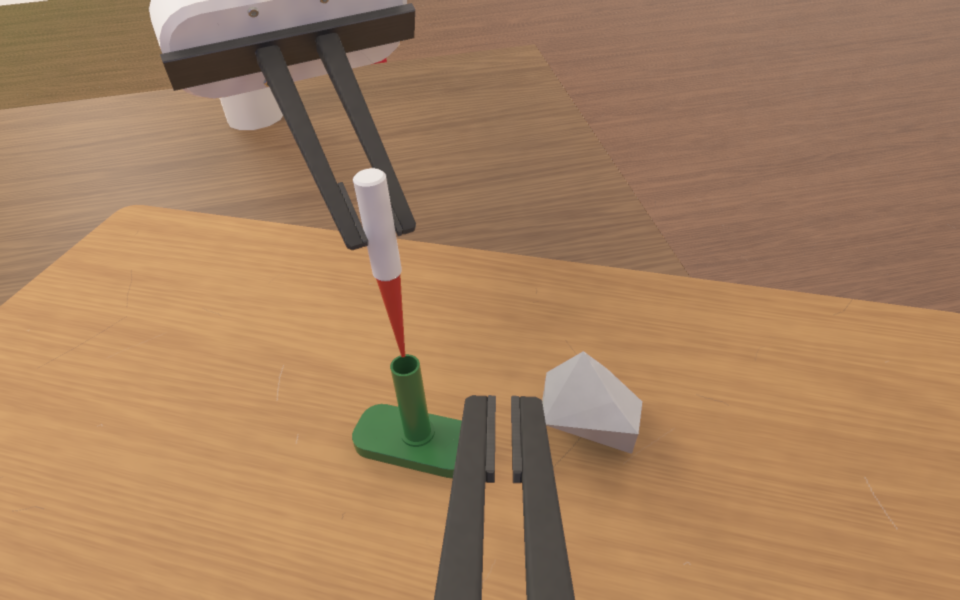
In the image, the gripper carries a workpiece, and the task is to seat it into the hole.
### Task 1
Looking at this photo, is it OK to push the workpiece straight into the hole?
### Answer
Yes. It's lined up and straight, so guide it straight in.
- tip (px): (403, 355)
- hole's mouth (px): (404, 364)
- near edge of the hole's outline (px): (406, 374)
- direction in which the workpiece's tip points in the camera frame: [0.06, 0.75, 0.66]
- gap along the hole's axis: 7 mm
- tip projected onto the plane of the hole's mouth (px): (405, 364)
